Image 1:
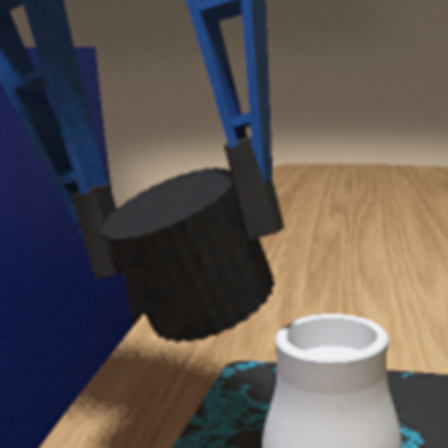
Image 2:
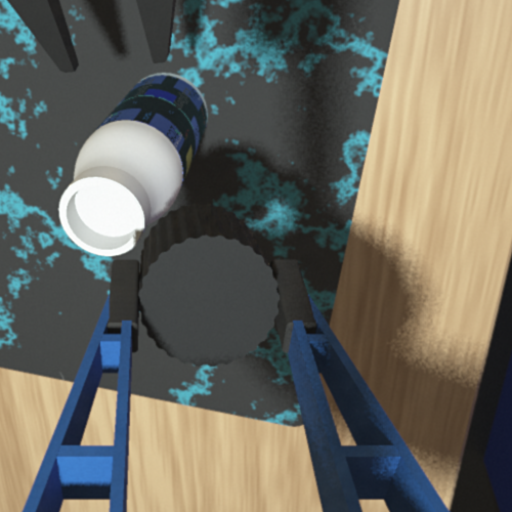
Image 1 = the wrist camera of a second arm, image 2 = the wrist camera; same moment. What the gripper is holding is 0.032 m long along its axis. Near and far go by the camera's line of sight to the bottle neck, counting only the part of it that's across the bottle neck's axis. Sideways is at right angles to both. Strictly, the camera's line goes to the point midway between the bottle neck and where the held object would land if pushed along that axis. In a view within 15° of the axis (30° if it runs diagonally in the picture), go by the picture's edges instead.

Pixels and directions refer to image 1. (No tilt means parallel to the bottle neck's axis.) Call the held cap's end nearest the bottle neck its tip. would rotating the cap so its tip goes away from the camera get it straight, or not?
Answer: no
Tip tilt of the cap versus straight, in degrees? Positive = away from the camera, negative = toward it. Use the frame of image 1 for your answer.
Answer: +11°
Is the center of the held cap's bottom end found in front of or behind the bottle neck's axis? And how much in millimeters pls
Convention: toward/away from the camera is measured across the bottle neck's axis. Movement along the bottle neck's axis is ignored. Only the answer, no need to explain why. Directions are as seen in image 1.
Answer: 14.2 mm behind
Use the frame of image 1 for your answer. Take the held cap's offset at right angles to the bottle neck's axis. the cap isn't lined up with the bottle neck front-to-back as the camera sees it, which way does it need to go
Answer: forward, toward the camera
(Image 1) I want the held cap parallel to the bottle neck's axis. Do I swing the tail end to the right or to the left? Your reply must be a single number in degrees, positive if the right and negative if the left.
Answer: 15
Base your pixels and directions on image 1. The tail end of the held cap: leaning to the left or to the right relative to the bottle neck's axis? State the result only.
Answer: left
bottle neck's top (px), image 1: (331, 334)
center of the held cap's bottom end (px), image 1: (212, 300)
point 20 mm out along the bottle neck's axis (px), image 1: (330, 261)
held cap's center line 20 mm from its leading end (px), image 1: (184, 239)
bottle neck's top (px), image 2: (100, 218)
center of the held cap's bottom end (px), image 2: (199, 259)
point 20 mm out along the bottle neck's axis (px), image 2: (80, 251)
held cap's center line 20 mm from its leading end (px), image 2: (204, 284)
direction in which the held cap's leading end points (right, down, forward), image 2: [0.00, -0.22, 0.98]
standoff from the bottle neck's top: 6.1 mm
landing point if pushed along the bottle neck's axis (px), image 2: (202, 249)
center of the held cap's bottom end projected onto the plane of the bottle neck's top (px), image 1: (214, 321)
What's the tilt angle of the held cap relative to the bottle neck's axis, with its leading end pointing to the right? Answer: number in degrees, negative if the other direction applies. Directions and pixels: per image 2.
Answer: -7
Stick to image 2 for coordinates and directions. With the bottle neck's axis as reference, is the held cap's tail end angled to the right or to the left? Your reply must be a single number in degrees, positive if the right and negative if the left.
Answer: 7
